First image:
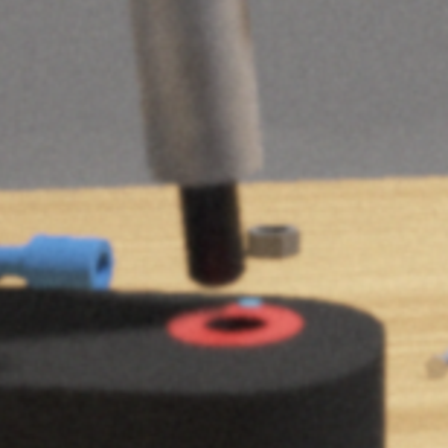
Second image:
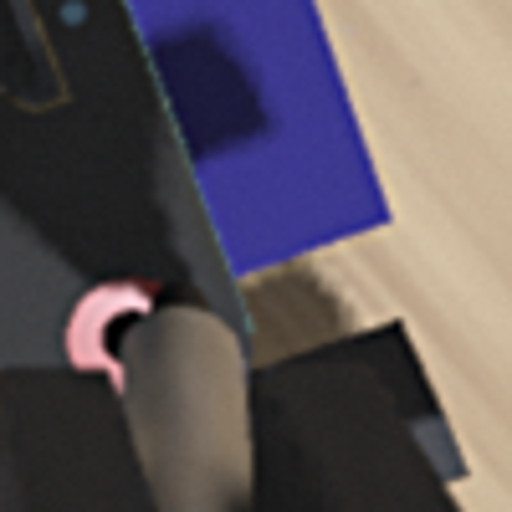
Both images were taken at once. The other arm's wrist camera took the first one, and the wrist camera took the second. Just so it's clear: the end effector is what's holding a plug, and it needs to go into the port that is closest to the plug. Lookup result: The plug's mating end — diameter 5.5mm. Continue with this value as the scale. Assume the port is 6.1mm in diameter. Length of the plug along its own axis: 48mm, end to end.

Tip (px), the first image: [217, 281]
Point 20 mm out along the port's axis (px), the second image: [165, 447]
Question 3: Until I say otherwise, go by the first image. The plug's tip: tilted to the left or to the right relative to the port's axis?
Right
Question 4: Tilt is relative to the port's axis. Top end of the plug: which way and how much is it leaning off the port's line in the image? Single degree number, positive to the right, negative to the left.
-5°
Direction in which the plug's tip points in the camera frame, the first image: [0.05, 0.96, 0.29]
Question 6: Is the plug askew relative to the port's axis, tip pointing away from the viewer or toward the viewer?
Away
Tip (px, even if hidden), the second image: [178, 305]
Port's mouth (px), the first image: [235, 324]
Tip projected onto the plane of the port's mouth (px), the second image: [174, 293]
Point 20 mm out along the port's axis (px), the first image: [232, 101]
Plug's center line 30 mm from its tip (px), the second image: [184, 476]
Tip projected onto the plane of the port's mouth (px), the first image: [218, 307]
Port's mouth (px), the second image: [132, 337]
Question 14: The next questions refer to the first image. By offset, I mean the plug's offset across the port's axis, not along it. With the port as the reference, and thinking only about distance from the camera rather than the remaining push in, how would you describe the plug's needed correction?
Closer to the camera
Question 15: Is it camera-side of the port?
No.
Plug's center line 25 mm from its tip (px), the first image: [189, 14]
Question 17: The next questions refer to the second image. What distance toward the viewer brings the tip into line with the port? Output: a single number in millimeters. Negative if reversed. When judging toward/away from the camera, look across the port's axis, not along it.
-3
